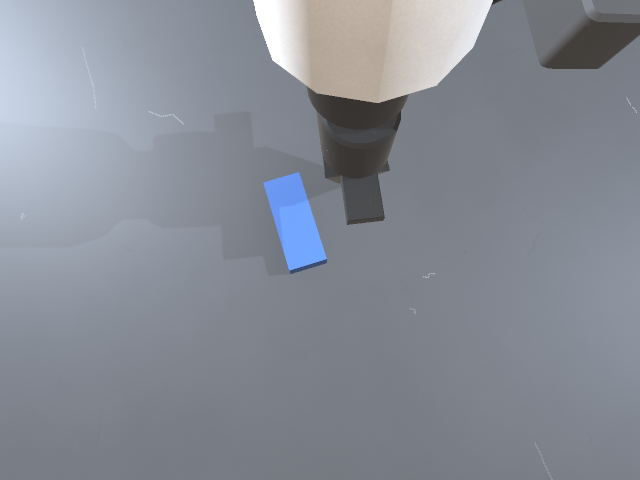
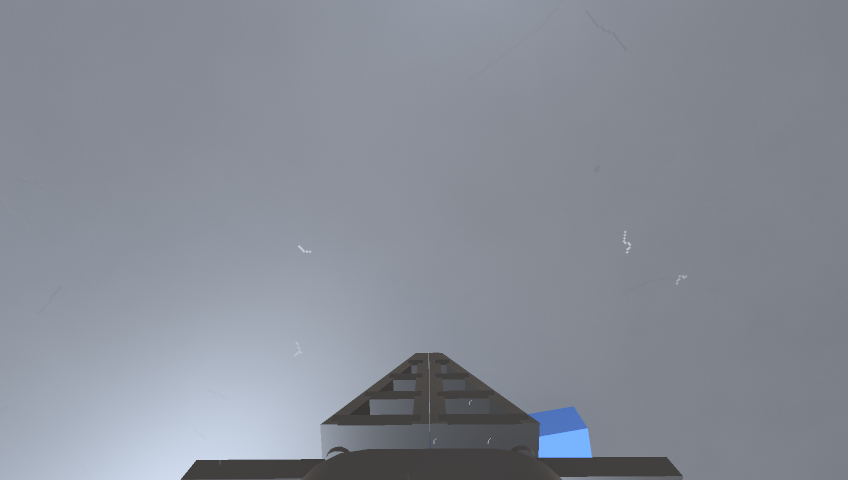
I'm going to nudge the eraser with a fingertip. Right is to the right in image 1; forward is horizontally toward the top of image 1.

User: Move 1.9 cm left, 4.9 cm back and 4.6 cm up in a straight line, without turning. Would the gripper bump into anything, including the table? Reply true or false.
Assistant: false
